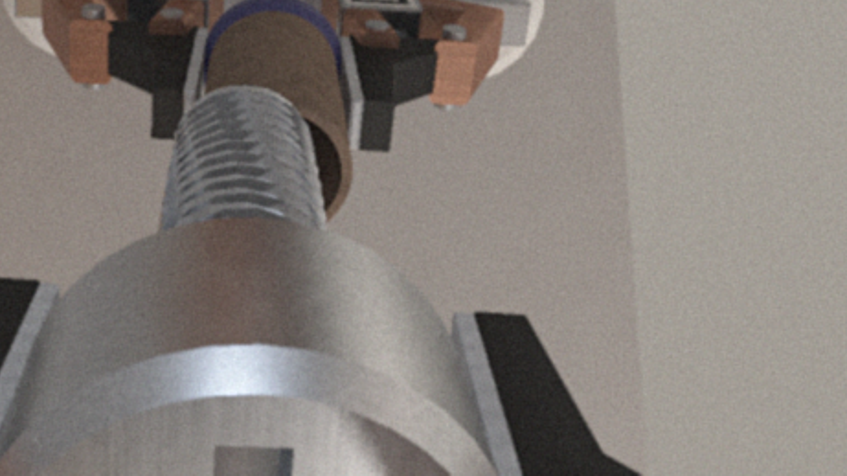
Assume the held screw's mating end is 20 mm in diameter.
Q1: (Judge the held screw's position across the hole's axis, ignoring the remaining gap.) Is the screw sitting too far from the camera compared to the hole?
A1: No
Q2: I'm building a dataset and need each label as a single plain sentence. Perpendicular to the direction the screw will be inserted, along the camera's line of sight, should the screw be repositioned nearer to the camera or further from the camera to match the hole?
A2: It should be repositioned further from the camera.
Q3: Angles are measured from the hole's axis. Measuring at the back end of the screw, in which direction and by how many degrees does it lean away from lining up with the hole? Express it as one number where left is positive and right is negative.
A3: -2°
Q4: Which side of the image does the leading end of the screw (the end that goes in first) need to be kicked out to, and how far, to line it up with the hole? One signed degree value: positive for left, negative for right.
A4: -2°
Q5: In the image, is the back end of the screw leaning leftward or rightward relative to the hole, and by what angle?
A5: Rightward, 2°
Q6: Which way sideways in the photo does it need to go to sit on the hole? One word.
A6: right
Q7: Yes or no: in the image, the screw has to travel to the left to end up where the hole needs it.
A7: No
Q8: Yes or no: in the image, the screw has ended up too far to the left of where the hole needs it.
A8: Yes
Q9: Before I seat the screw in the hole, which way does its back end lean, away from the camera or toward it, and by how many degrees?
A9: Toward the camera, by 3 degrees.
